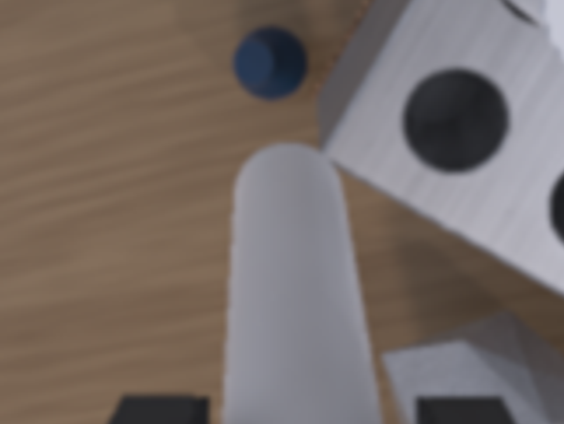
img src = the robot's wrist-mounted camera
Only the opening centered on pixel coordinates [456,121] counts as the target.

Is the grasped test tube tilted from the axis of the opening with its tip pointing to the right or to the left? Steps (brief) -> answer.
Tip at [288, 192]
50 mm back along its center line: [294, 293]
If it were straight, that would be at [282, 269]
The difference has a component of 11.3 px to the right
At about 5.97 px/mm, that's 11.3 / 5.97 = 1.9 mm
Its rear end leans asin(1.9 / 50) = 2° that way, so its tip points to the left
Final answer: left
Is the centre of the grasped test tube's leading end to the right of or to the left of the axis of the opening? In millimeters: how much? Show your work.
Tip at [288, 192], opening at [456, 121]
Gap along the axis ≈ 34.8 mm
Pushed straight in, it lands at [291, 153]
Its miss has a component of 165.3 px to the left
Scale that way ≈ 4.34 px/mm
Offset = 165.3 / 4.34 = 38.1 mm
Final answer: left, 38.1 mm
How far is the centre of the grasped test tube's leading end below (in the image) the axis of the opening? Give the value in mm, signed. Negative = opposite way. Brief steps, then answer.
Tip at [288, 192], opening at [456, 121]
Gap along the axis ≈ 34.8 mm
Pushed straight in, it lands at [291, 153]
Its miss has a component of 33.0 px toward the bottom of the picture
Scale that way ≈ 4.25 px/mm
Offset = 33.0 / 4.25 = 7.8 mm
Final answer: 7.8
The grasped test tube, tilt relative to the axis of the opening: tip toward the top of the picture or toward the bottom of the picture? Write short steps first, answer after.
Tip at [288, 192]
50 mm back along its center line: [294, 293]
If it were straight, that would be at [282, 269]
The difference has a component of 24.1 px toward the bottom of the picture
At about 5.65 px/mm, that's 24.1 / 5.65 = 4.3 mm
Its rear end leans asin(4.3 / 50) = 5° that way, so its tip points toward the top of the picture
Final answer: up
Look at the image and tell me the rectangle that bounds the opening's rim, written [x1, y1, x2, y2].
[404, 70, 508, 172]
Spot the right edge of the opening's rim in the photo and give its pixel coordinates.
[508, 122]
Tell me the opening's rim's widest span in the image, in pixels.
105 px
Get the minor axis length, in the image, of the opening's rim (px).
101 px
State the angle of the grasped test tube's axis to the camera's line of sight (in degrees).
20°
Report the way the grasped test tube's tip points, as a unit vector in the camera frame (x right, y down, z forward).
[-0.02, -0.35, 0.94]
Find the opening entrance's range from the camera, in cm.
29.6 cm
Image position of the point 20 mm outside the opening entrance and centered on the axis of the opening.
[466, 140]
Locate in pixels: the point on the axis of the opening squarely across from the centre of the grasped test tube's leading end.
[475, 156]
